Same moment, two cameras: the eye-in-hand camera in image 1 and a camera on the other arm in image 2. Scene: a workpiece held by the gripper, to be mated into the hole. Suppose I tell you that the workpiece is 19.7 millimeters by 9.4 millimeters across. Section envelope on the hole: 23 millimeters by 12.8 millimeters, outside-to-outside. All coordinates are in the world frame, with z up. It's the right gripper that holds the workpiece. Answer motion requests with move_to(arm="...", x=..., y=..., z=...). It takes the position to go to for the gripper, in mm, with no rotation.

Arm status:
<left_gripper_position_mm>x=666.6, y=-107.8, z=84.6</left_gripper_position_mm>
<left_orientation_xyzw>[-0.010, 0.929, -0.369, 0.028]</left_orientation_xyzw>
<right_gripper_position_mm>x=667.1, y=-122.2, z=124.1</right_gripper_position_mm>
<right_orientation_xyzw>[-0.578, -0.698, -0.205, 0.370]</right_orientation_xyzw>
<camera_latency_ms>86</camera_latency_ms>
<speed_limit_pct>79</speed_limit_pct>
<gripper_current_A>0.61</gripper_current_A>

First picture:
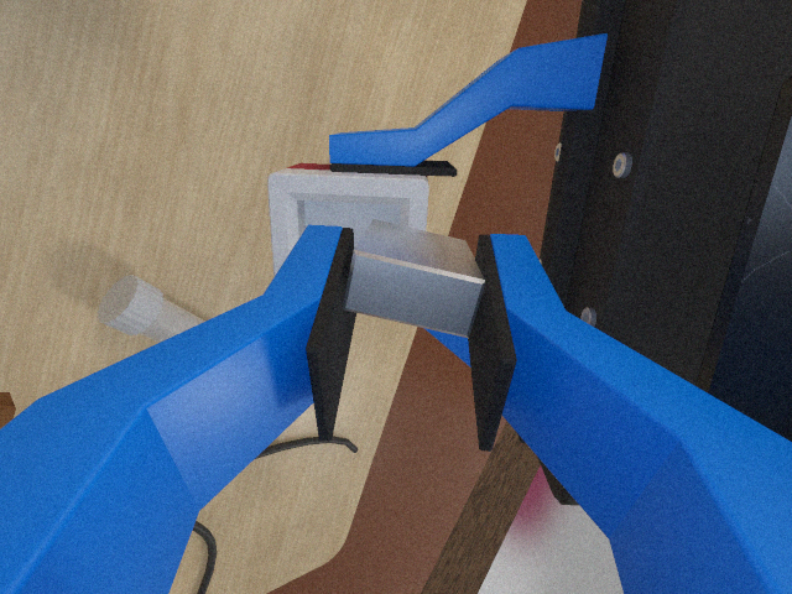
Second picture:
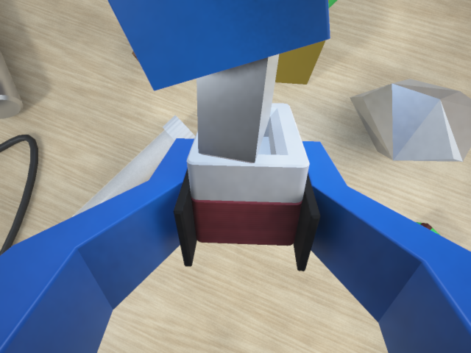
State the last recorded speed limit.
79%

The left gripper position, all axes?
x=666.6, y=-107.8, z=84.6
